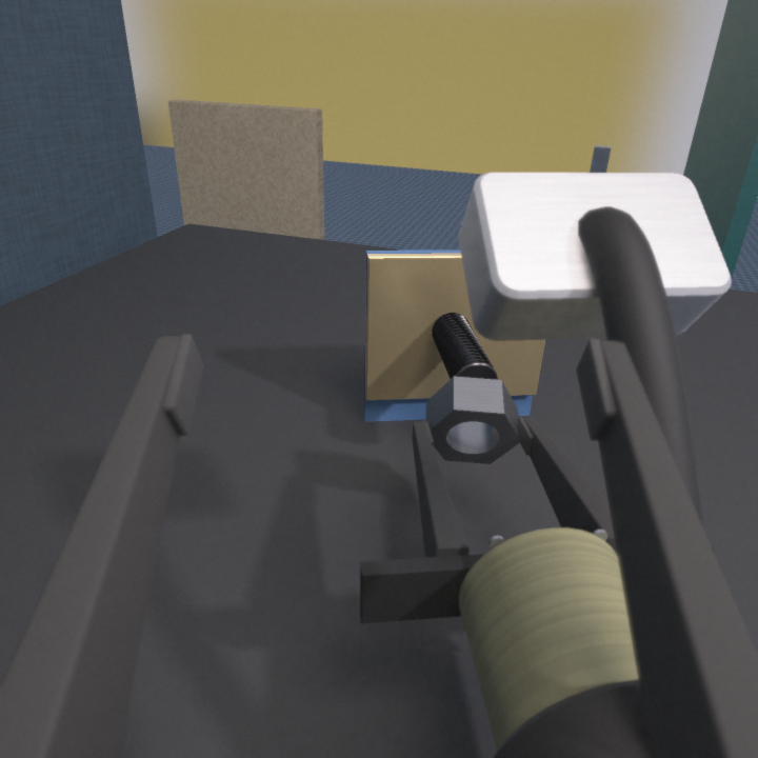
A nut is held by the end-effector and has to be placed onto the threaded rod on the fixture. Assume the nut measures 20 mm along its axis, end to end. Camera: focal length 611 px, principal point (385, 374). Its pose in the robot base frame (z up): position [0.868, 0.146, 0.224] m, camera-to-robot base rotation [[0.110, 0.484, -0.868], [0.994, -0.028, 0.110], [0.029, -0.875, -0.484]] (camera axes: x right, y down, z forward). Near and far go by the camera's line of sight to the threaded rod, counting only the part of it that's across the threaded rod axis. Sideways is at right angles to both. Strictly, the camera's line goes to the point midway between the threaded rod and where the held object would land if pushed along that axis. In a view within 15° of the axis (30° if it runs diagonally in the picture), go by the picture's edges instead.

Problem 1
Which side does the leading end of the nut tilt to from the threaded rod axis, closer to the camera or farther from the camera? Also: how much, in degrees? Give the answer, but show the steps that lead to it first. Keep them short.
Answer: Leading end at (471, 404)
20 mm back along its center line: (472, 437)
If it were straight, that would be at (482, 427)
The difference has a component of 6.8 px farther from the camera
At about 1.74 px/mm, that's 6.8 / 1.74 = 3.9 mm
Its tail end leans asin(3.9 / 20) = 11° that way, so its leading end points closer to the camera
Answer: Closer, 11°

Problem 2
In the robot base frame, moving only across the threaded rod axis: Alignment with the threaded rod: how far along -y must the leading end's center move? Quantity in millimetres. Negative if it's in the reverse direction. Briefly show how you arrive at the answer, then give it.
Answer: Move right ≈ 6.4 mm, along [0.00, 0.89, 0.45]
Move farther from the camera ≈ 3.2 mm, along [0.00, 0.45, -0.89]
y: 6.4 × 0.89 + 3.2 × 0.45 = 7.1 mm
Answer: -7.1

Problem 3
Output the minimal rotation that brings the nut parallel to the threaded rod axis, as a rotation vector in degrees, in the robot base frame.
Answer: [0, -18, 10]

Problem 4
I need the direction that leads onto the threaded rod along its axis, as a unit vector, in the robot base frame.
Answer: [-1.00, 0.00, 0.00]

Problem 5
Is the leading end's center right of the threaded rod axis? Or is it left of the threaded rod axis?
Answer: Left

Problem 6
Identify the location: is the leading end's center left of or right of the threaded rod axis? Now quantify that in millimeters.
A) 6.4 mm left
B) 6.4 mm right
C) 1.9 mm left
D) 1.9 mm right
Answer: A

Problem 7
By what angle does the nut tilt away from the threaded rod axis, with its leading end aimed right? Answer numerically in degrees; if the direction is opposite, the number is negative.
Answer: +17

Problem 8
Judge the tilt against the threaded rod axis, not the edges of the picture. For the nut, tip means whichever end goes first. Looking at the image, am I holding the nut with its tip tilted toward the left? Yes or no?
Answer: No

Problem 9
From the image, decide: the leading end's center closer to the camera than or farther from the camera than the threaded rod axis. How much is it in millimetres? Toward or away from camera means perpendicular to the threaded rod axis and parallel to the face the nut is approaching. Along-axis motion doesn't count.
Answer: Closer, 3.2 mm

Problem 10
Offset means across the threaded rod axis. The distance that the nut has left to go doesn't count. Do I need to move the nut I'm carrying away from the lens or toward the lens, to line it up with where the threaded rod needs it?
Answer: I need to move it away from the lens.
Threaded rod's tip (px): (476, 383)
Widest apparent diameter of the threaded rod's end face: 42 px
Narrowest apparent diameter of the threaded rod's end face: 35 px
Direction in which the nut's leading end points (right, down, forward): [0.07, -0.72, 0.69]
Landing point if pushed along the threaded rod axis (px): (462, 383)
